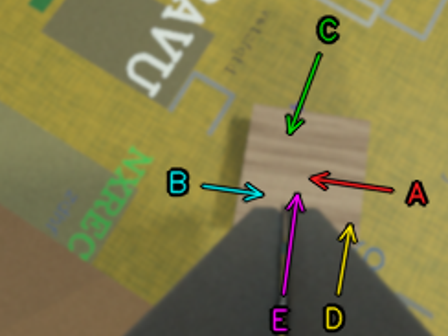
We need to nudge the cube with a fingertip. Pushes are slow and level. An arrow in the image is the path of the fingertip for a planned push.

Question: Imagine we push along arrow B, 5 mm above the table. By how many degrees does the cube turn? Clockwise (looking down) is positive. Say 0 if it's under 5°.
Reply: -30
